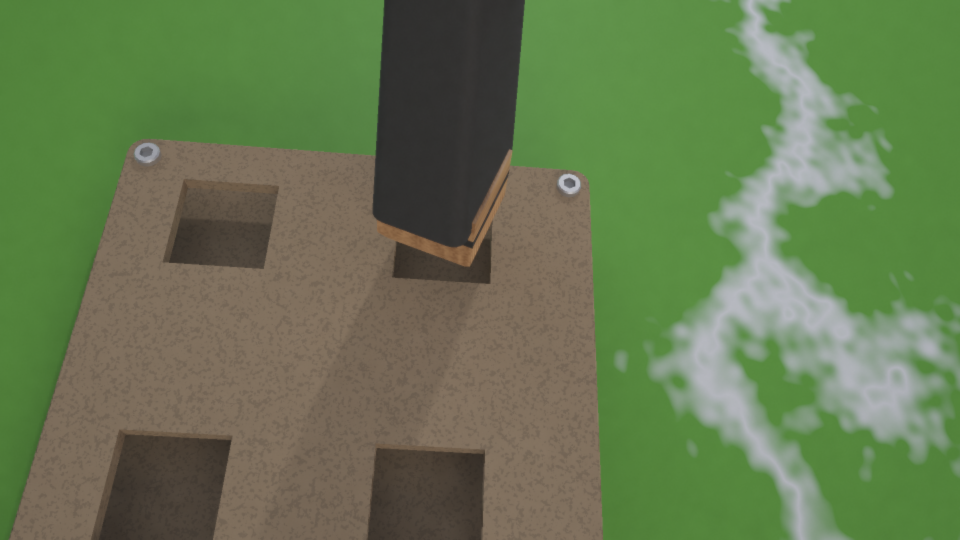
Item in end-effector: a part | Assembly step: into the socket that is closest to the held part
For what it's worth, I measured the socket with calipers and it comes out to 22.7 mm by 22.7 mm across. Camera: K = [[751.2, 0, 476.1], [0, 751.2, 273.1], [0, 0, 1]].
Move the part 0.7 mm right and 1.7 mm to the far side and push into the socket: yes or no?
No. Tilt the part's tail end 6.8° to the near side, pivoting on its leading end. Twist it 19.8° counterclockwise, as seen from its tail end. Then make that move, and guide it straight in.
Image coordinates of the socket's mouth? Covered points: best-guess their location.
(444, 238)
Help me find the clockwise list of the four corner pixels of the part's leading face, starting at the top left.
(421, 180), (494, 206), (464, 266), (387, 237)
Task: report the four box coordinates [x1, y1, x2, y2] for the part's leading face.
[387, 180, 494, 266]
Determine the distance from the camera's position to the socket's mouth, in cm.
17.9 cm
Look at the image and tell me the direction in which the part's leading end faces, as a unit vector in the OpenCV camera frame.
[-0.08, 0.55, 0.83]
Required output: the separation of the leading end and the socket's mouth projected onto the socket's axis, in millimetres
10.2
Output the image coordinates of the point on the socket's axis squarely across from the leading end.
(445, 215)
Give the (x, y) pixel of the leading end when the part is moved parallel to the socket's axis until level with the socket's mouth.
(440, 244)
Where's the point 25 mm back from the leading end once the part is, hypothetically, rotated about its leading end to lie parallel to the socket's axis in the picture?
(446, 155)
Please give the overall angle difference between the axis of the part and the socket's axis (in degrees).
6.8
